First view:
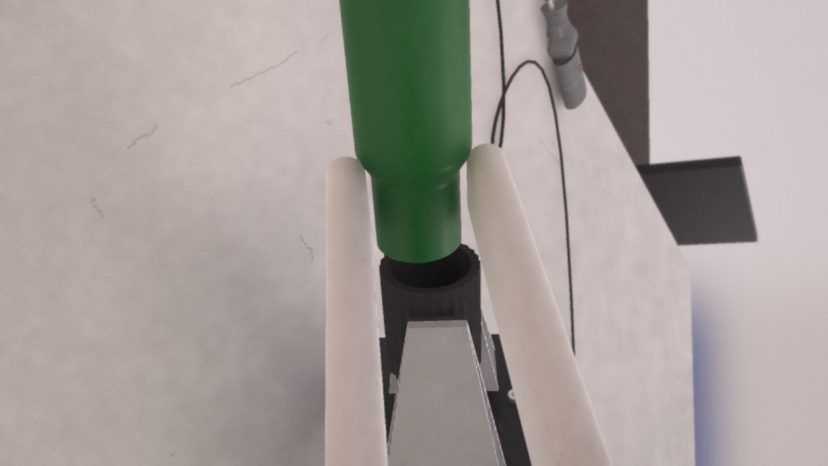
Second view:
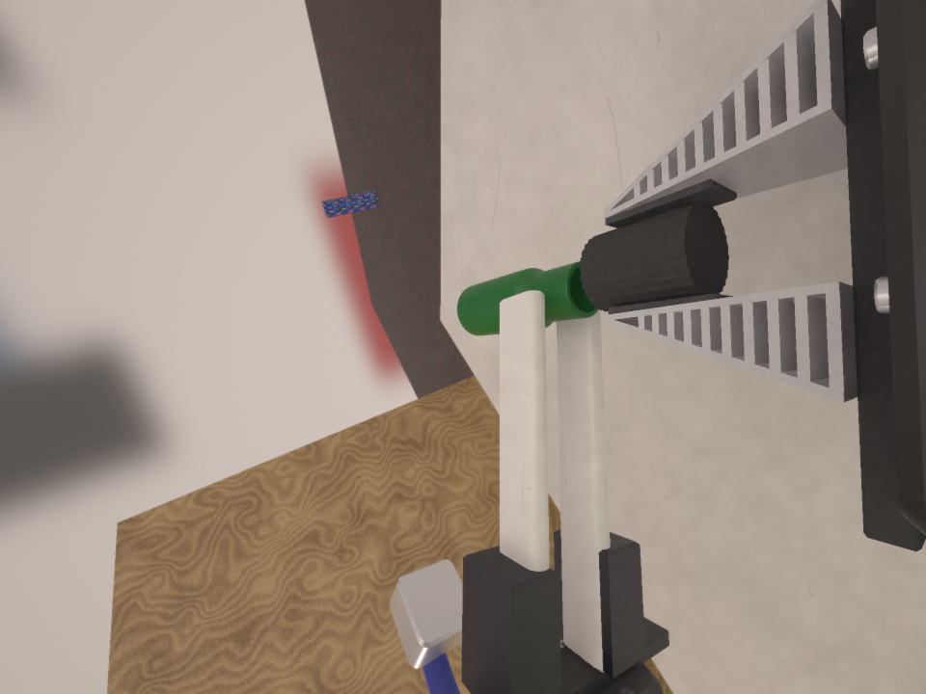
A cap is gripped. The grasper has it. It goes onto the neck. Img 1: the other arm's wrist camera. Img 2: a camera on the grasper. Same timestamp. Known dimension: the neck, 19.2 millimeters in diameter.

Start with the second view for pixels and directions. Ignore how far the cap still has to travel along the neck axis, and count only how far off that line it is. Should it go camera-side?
No.

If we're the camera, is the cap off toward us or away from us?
toward us

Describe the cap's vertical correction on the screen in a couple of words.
Move it down

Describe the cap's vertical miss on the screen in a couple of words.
Too far up

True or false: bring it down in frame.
True
